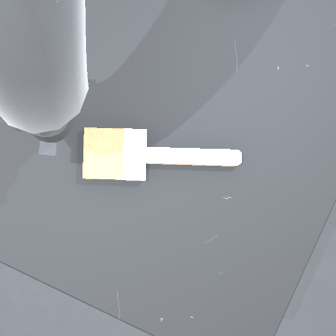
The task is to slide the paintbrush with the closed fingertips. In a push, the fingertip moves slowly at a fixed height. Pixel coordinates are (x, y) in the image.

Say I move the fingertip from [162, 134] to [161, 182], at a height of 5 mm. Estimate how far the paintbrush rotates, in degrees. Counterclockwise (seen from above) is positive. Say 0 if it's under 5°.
-33
